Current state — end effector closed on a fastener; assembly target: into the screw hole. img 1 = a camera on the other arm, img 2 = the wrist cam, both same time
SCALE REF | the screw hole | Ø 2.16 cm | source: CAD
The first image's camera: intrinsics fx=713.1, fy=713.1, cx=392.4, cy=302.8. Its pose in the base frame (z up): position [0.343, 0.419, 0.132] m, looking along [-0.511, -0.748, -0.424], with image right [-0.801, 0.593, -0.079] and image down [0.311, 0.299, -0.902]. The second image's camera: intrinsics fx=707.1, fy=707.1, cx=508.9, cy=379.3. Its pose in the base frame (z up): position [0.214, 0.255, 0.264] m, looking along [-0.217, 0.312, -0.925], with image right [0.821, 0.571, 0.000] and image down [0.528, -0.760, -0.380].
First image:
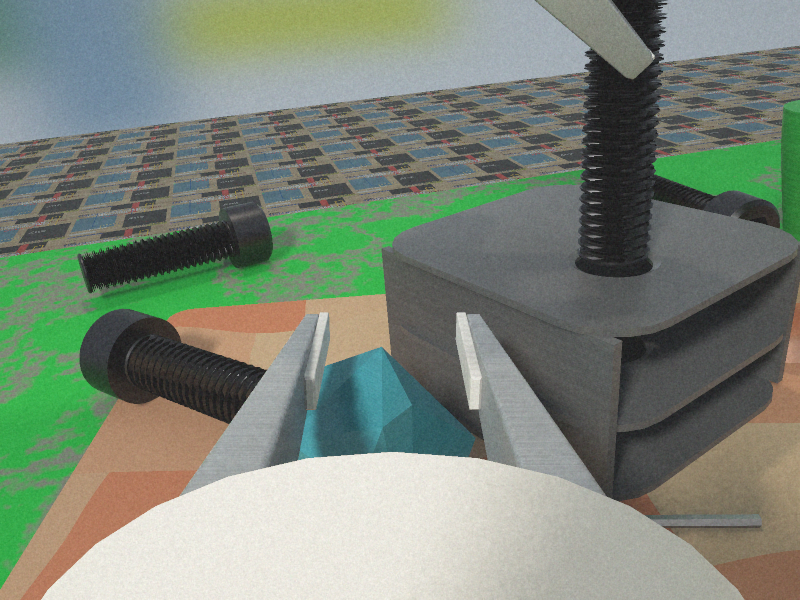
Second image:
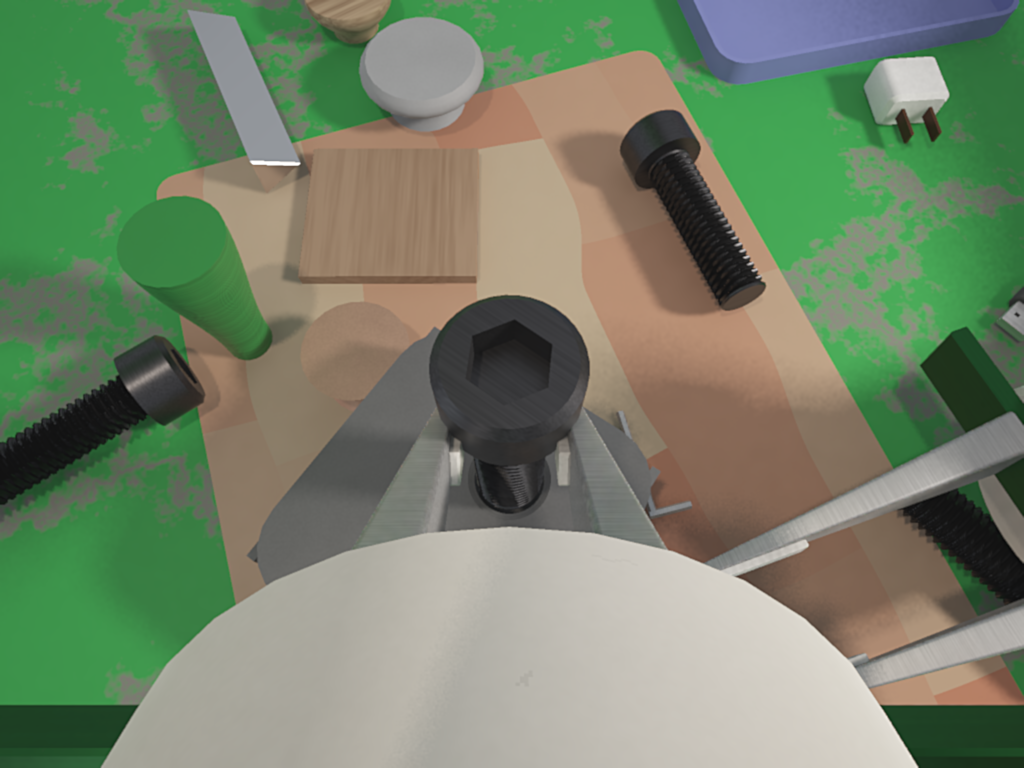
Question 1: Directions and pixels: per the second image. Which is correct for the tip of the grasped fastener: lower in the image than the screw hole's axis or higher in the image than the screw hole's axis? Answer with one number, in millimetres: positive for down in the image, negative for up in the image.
0

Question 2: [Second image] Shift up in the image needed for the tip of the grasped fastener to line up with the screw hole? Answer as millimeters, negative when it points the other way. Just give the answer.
0
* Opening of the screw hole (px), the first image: (613, 259)
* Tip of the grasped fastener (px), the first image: (612, 255)
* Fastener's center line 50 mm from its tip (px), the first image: (622, 74)
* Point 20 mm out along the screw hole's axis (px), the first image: (617, 192)
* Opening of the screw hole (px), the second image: (509, 478)
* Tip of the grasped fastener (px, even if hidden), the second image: (509, 478)
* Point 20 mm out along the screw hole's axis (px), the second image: (509, 460)
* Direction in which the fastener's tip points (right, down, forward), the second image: [0.00, 0.38, 0.93]
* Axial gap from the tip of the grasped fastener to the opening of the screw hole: 1 mm
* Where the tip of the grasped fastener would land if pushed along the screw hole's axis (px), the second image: (509, 479)
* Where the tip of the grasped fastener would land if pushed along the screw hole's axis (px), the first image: (612, 259)
